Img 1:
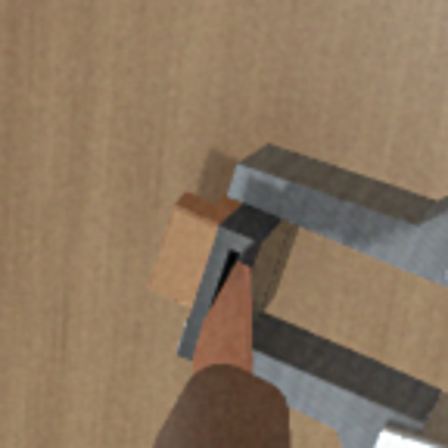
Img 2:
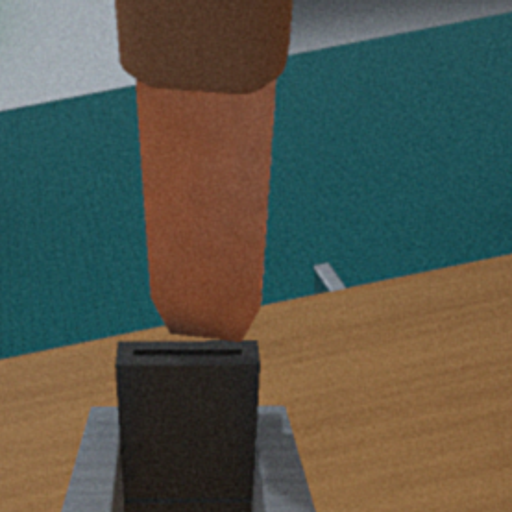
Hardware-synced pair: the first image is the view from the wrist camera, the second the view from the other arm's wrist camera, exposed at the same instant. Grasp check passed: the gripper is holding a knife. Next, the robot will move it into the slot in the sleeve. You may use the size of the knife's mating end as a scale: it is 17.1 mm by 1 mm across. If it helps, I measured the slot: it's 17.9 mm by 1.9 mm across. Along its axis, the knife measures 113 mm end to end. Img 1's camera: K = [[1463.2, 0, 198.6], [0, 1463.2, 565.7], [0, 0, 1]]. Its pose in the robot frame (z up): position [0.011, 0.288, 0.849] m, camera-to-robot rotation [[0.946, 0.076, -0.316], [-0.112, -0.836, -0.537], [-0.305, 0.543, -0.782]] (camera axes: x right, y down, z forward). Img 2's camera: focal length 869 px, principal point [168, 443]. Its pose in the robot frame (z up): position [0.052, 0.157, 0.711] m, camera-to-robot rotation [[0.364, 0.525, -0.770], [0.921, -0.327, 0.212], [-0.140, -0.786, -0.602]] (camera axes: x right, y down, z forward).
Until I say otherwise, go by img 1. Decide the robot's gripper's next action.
Tilt the knife's tail end 14.3 degrees left and 5.5 degrees toward the top of the picture, pivoting on its leading end. Twist it 10.5 degrees counterclockwise, as seen from its tail end. Move the knife 1 mm left and 3 mm toward the bottom of the picture. Then slide it straight in.
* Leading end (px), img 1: [221, 291]
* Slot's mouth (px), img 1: [218, 300]
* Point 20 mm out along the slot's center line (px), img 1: [184, 339]
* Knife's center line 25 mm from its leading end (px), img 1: [220, 358]
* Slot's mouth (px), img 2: [187, 352]
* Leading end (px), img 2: [205, 336]
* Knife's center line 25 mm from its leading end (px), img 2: [205, 211]
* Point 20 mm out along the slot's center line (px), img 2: [187, 239]
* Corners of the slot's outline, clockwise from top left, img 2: [133, 349], [241, 349], [242, 355], [133, 355]
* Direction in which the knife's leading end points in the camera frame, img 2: [0.04, 0.60, 0.80]
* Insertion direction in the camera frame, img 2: [0.02, 0.79, 0.61]
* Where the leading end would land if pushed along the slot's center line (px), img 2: [205, 354]
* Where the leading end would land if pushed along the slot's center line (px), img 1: [227, 286]
